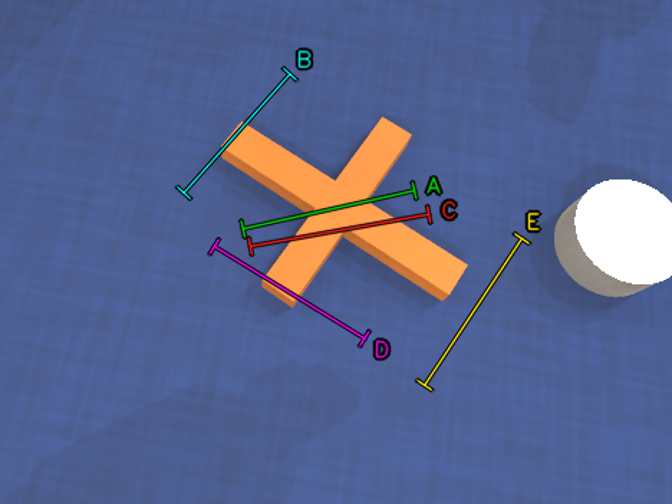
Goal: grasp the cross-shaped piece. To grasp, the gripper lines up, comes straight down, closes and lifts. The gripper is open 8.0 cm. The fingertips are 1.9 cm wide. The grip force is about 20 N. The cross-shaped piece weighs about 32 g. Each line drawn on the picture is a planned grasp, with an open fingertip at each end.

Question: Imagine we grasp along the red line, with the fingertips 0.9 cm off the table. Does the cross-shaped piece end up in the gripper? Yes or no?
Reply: Yes
